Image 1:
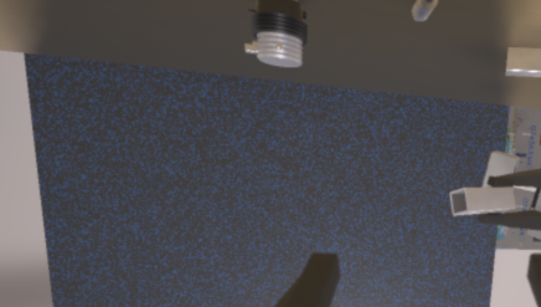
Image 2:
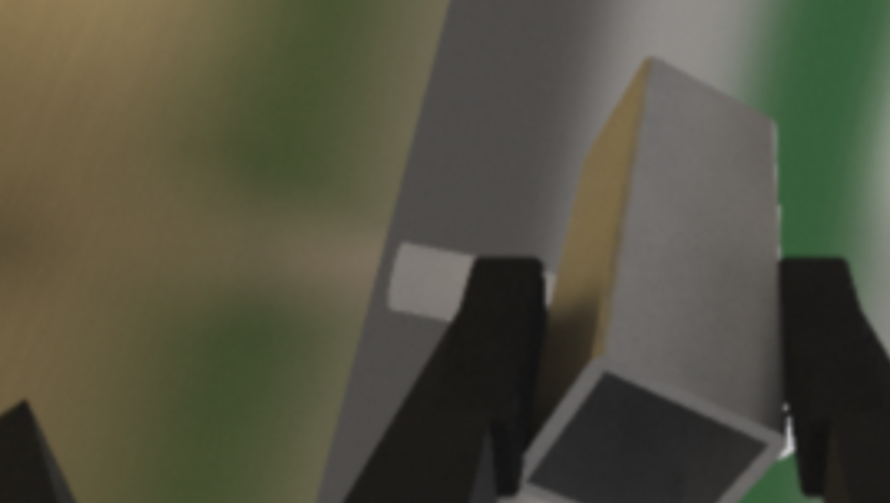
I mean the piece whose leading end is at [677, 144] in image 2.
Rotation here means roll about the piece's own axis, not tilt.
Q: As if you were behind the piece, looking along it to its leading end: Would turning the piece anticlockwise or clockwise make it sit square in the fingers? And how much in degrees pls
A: 29° anticlockwise
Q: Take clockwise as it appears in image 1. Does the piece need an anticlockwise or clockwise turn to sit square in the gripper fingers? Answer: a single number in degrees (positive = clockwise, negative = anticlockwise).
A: 29
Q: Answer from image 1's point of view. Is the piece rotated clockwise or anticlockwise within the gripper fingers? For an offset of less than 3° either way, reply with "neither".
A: anticlockwise
